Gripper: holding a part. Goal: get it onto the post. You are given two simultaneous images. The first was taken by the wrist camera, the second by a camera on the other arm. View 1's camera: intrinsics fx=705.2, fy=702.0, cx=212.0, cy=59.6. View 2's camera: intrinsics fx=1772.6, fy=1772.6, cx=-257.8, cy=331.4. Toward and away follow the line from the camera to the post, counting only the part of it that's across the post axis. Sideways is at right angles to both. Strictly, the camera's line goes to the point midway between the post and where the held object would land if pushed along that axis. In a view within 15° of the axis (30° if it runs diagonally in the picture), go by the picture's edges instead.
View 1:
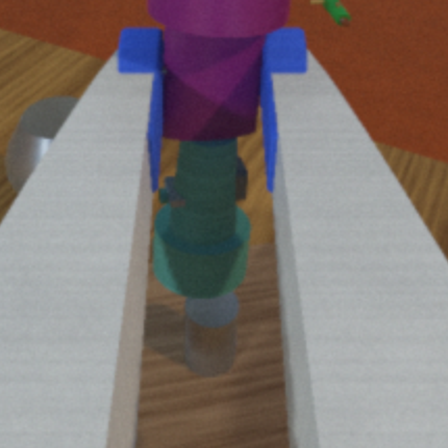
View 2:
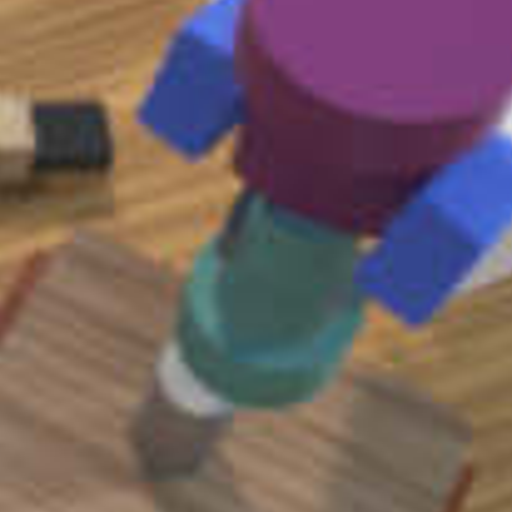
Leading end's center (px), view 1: (199, 266)
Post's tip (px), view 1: (211, 304)
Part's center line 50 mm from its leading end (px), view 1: (212, 89)
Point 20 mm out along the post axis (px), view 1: (214, 251)
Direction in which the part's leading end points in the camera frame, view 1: [-0.06, 0.91, 0.41]
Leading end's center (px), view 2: (258, 334)
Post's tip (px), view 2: (206, 374)
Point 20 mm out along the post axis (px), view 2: (244, 305)
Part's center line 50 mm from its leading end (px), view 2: (335, 148)
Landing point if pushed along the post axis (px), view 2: (228, 386)
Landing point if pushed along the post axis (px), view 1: (198, 306)
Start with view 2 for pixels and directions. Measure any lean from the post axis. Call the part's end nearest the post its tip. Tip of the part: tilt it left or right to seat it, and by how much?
Left by 4°
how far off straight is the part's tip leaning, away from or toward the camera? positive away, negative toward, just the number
+7°
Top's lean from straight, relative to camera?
7° toward the camera.
